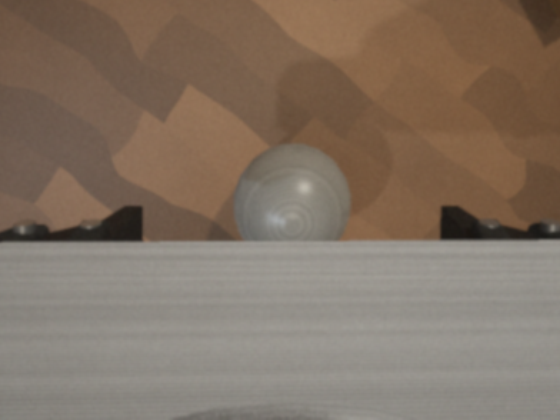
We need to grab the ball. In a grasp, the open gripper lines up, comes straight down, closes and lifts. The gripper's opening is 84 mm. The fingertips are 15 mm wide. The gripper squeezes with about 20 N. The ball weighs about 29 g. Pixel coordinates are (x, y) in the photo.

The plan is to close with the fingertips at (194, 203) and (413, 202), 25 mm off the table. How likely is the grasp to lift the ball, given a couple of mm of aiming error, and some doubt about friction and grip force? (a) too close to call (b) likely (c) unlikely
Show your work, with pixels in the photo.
Way in: clear.
The fingers overlap it by 20 mm from their tips.
Width at the pads: 44 mm
Once gripped, the pads press on it about 10° from head-on.
Weight: about 29 g
Center of mass: (292, 202), 1 mm horizontally from the middle of where it's gripped
The pads can hold that.
Answer: b
